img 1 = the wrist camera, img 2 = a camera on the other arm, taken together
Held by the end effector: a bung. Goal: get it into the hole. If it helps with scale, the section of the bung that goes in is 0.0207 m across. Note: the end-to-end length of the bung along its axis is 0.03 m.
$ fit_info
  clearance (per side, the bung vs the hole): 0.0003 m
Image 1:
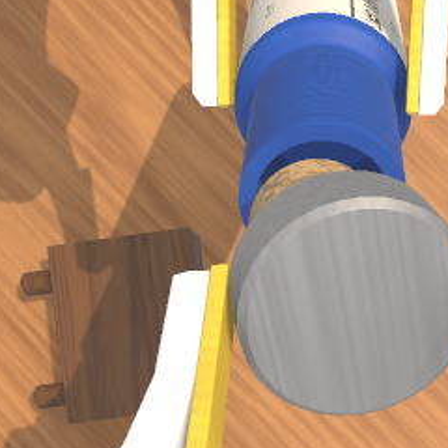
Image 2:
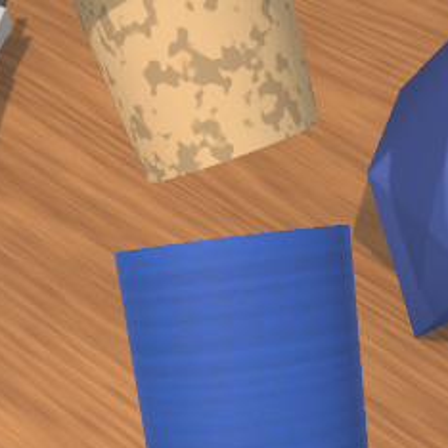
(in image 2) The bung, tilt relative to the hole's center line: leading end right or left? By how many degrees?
right, 12 degrees

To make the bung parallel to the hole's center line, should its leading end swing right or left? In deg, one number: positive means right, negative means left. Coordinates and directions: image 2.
-12

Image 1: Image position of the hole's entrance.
(323, 203)

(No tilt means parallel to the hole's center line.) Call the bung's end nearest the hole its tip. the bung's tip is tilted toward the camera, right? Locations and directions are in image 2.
no

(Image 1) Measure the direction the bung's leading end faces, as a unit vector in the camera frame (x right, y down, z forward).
[-0.23, -0.50, 0.84]

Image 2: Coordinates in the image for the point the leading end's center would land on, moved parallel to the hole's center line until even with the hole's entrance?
(243, 237)

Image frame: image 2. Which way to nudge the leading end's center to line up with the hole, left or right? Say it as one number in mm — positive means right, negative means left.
-1

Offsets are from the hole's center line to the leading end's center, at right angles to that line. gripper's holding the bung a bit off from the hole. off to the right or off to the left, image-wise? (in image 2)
to the right

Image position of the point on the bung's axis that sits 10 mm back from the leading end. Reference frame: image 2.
(200, 48)

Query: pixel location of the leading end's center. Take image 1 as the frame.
(314, 222)

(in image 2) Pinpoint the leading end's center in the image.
(232, 150)

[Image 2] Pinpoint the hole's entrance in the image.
(232, 239)

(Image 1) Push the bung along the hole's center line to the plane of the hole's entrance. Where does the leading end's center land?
(315, 191)

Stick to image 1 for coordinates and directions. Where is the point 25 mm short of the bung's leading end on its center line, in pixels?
(352, 299)

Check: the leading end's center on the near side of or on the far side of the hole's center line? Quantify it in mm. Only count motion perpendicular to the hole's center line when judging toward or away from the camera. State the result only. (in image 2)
near side, 2 mm

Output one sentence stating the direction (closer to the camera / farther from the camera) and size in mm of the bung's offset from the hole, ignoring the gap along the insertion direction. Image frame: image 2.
The bung is 2 mm closer to the camera.
